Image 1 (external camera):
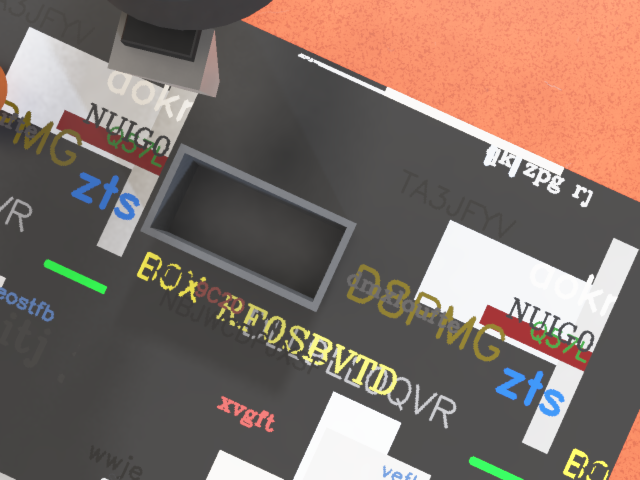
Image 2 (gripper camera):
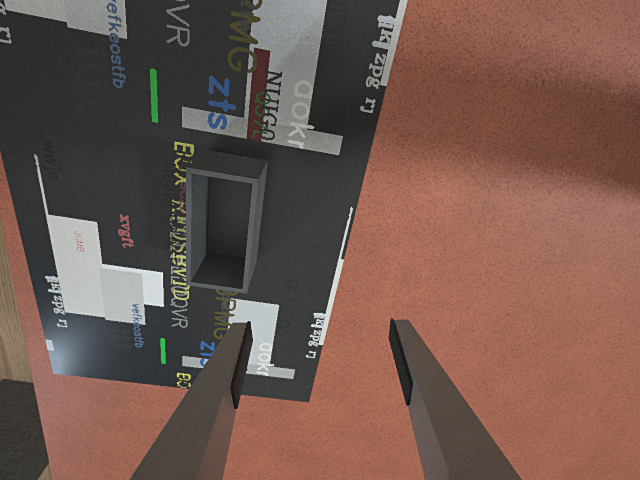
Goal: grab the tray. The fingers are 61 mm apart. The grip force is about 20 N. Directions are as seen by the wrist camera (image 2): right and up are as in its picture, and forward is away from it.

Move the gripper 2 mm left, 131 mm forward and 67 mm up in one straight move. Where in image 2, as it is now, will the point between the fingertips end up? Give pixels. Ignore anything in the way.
(318, 206)

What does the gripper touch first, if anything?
Nothing

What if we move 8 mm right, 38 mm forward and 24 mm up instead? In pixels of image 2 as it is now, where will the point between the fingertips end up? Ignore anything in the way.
(335, 267)

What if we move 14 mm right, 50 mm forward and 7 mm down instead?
(344, 319)

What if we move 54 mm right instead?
(442, 329)

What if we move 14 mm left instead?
(289, 329)

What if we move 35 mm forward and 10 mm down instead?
(320, 330)

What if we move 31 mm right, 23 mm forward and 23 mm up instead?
(381, 273)

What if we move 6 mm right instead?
(334, 329)

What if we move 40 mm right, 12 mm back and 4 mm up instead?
(418, 327)
